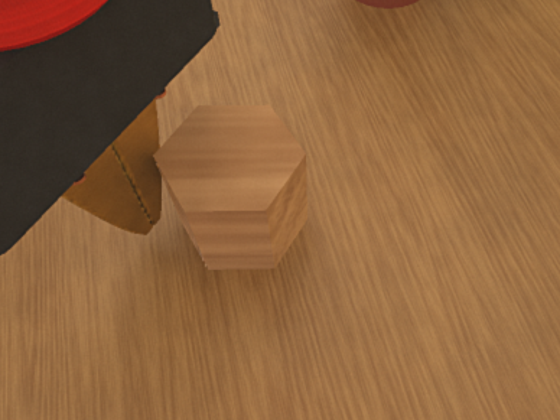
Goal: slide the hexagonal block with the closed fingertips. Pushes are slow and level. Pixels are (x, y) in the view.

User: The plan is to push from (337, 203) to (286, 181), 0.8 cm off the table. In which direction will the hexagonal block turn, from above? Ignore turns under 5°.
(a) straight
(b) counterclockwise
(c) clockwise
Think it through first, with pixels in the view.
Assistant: In the view, it goes mostly left.
The center of mass is at (237, 190). Projected to the push's height, it's at (241, 208).
The push's line passes above the center of mass.
Pushing left, above the center of mass, turns it counterclockwise.
Answer: b
